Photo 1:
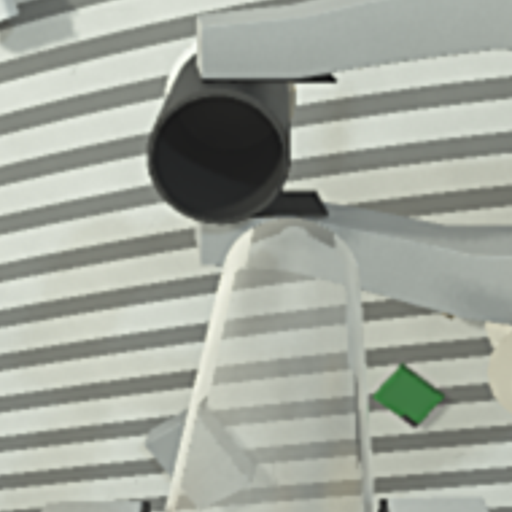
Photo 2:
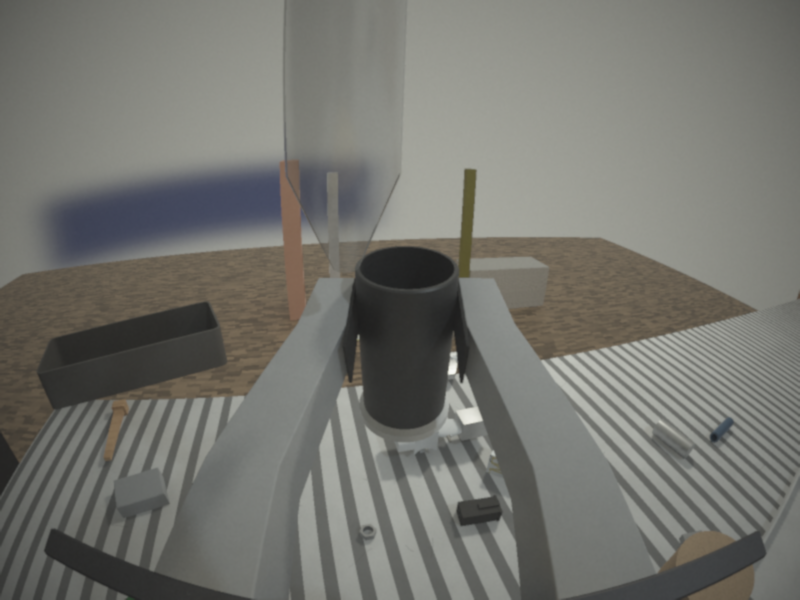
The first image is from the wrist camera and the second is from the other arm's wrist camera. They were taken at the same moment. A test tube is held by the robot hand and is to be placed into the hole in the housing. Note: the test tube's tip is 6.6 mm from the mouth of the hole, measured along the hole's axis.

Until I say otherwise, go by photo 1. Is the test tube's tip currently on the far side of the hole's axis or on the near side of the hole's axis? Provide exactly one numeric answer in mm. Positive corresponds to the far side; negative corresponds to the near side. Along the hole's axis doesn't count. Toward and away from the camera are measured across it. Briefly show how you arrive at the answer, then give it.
Photo 1: leading end at (294, 240), hole at (218, 158)
Photo 2: leading end at (345, 267), hole at (407, 265)
Let g be the gap along the axis, d the offset away from photo 1's camera, and s the offset to the right in photo 1
s ≈ 14.9 mm
In photo 1 it looks 12.0 mm out along the axis: 0.3 g + 0.95 d - 0.13 s = 12.0
In photo 2 it looks -0.5 mm out along the axis: 0.9 g + 0.01 d - 0.44 s = -0.5
Solving: g = 6.6 mm, d = 12.6 mm
Answer: 12.6
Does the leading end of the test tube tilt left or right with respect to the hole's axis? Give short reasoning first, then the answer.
Leading end at (294, 240)
50 mm back along its center line: (283, 364)
If it were straight, that would be at (297, 371)
The difference has a component of 13.9 px left
At about 7.21 px/mm, that's 13.9 / 7.21 = 1.9 mm
Its back end leans asin(1.9 / 50) = 2° that way, so its leading end points right
Answer: Right
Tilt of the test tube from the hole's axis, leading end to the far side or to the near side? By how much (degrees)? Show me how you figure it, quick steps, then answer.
Leading end at (294, 240)
50 mm back along its center line: (283, 364)
If it were straight, that would be at (297, 371)
The difference has a component of 6.1 px to the near side
At about 6.31 px/mm, that's 6.1 / 6.31 = 1.0 mm
Its back end leans asin(1.0 / 50) = 1° that way, so its leading end points to the far side
Answer: 1° to the far side
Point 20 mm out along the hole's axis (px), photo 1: (211, 193)
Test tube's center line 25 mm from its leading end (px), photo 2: (343, 148)
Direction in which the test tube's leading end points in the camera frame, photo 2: [-0.03, 0.87, 0.48]
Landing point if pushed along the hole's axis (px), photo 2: (347, 293)
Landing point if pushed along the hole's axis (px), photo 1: (293, 227)
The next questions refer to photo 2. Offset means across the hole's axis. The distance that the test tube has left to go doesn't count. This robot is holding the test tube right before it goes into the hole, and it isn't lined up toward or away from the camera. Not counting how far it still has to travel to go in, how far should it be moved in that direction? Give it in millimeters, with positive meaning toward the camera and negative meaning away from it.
-13.4 mm
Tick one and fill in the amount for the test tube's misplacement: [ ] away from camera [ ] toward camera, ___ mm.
Toward camera, 13.4 mm
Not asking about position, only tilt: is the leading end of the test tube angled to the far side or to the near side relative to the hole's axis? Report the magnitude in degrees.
2° to the near side
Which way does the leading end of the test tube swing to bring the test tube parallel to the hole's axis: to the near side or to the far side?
Far side
